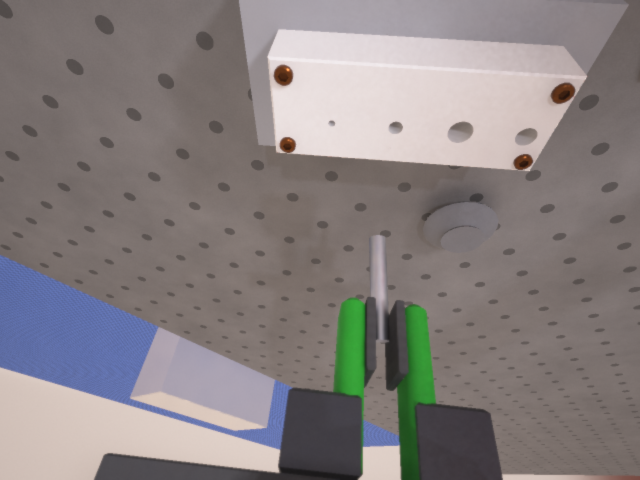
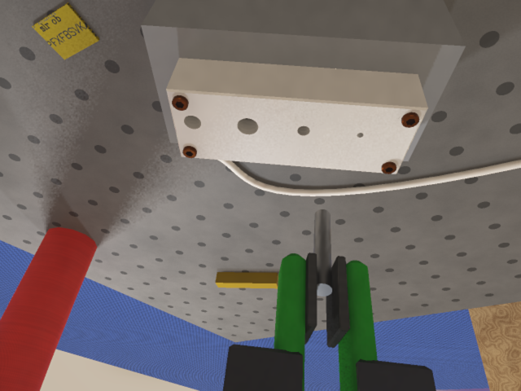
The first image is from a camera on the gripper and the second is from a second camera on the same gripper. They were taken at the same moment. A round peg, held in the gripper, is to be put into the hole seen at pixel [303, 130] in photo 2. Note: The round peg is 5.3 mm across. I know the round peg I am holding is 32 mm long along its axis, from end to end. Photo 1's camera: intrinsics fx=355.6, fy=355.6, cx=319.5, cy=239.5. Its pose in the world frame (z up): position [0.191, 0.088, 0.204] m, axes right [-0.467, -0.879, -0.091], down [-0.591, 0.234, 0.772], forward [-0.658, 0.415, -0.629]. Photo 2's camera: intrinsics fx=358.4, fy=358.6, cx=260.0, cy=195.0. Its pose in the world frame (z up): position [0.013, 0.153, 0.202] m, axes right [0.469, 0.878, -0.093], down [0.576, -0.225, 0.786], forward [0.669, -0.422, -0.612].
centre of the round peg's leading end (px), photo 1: (377, 238)
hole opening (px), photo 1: (395, 128)
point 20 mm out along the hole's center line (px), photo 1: (397, 160)
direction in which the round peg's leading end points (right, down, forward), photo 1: [0.04, -0.91, 0.40]
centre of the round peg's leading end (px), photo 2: (322, 215)
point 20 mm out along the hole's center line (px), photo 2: (302, 163)
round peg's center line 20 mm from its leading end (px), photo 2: (322, 258)
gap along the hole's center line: 50.3 mm
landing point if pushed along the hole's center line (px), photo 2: (320, 118)
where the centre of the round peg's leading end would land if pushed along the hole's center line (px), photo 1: (376, 143)
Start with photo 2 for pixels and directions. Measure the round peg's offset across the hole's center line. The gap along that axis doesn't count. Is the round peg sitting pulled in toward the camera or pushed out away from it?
Pulled in toward the camera, 6.8 mm.
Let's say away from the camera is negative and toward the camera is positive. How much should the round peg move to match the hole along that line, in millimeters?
-6.8 mm
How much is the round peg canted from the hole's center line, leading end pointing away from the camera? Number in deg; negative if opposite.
15.5
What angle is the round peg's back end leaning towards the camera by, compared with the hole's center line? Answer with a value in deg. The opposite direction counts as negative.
15.5
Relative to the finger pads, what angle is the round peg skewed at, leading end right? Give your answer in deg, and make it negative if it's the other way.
3.8
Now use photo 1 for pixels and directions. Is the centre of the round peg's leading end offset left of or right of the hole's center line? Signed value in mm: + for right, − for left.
-7.8
